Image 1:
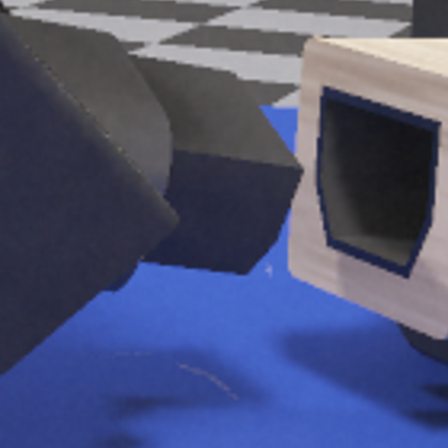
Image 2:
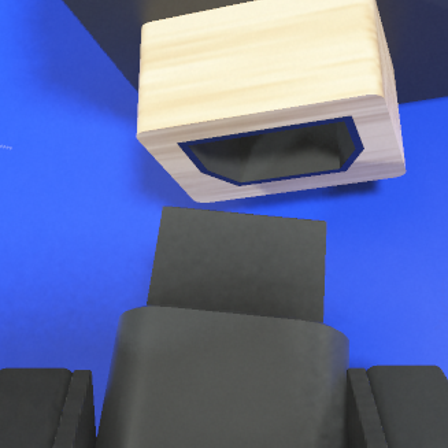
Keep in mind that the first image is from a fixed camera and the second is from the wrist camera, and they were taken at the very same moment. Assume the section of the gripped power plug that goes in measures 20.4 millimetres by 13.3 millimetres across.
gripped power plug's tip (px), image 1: (247, 179)
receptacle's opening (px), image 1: (373, 182)
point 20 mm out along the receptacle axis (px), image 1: (185, 189)
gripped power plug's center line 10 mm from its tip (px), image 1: (151, 165)
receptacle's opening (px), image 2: (277, 155)
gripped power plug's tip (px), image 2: (242, 237)
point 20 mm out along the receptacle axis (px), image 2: (283, 301)
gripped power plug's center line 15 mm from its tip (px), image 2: (232, 348)
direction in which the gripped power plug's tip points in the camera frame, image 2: [0.10, -0.82, 0.56]
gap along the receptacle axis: 10.9 mm
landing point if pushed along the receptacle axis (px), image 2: (241, 162)
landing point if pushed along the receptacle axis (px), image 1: (346, 176)
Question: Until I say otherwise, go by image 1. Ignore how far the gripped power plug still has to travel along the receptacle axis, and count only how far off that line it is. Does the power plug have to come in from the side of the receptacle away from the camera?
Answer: Yes
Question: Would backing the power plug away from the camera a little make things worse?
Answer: Yes
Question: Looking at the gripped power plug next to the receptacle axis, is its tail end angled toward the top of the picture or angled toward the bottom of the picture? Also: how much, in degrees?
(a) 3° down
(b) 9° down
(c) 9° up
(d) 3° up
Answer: c
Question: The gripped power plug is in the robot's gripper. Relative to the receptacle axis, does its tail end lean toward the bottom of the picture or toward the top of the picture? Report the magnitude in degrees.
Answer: 9° up
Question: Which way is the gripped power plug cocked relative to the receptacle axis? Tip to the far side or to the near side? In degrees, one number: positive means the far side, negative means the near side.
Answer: -2
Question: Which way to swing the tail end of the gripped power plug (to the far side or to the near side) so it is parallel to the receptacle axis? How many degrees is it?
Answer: 2° to the near side
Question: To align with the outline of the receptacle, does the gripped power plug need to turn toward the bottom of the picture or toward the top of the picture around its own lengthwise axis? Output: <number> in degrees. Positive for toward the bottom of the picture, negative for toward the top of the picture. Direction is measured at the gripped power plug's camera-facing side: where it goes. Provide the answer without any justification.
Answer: -18
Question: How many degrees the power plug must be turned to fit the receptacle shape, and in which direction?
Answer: 18° counterclockwise
